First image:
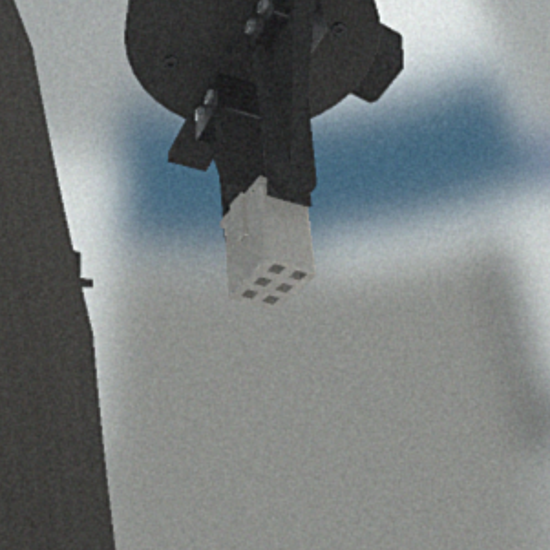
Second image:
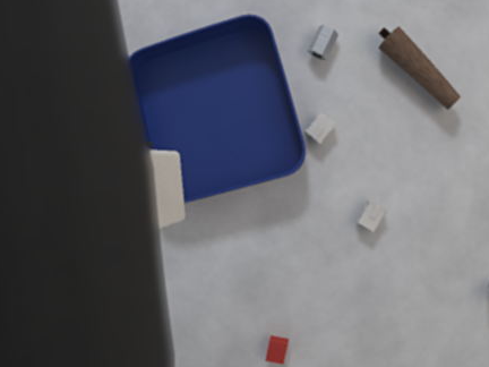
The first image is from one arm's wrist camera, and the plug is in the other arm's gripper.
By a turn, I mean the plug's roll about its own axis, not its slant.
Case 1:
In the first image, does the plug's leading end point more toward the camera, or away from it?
Toward
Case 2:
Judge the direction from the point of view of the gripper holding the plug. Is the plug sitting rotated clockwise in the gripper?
No
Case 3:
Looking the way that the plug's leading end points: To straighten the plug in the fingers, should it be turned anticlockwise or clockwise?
Clockwise
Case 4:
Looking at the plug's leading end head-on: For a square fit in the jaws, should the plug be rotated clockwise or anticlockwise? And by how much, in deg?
5° anticlockwise
